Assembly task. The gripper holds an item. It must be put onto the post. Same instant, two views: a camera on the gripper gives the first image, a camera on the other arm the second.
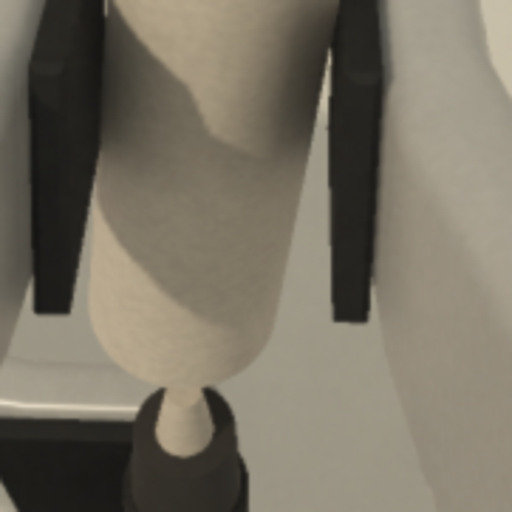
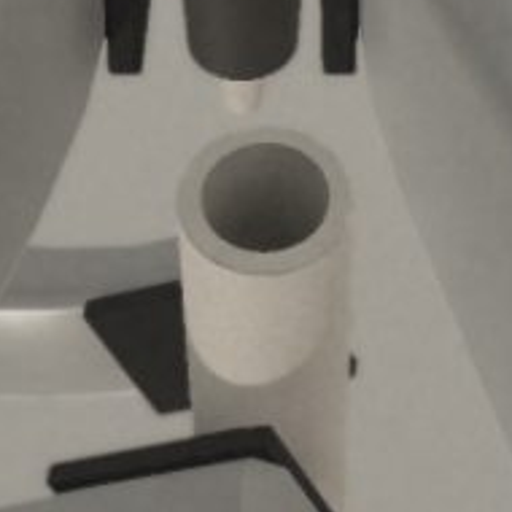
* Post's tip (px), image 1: [183, 391]
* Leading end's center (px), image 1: [183, 303]
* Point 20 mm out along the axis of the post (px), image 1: [180, 263]
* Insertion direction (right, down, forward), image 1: [-0.04, 0.68, 0.73]
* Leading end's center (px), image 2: [265, 196]
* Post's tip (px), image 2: [243, 100]
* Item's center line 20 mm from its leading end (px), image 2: [268, 331]
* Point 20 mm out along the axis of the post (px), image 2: [246, 263]
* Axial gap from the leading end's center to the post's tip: 11.2 mm
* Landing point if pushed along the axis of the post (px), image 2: [264, 101]
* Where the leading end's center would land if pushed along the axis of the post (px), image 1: [185, 372]
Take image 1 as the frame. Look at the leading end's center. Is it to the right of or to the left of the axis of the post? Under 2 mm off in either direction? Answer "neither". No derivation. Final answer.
neither
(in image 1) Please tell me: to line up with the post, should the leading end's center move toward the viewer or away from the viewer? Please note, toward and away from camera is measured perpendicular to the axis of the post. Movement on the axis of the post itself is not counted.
Toward
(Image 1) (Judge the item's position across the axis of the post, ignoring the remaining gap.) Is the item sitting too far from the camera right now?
Yes
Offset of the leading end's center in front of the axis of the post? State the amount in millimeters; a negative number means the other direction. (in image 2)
0.2
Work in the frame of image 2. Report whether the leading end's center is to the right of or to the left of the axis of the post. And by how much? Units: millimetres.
1.6 mm right
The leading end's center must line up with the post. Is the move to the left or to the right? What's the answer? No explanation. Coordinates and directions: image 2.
Left
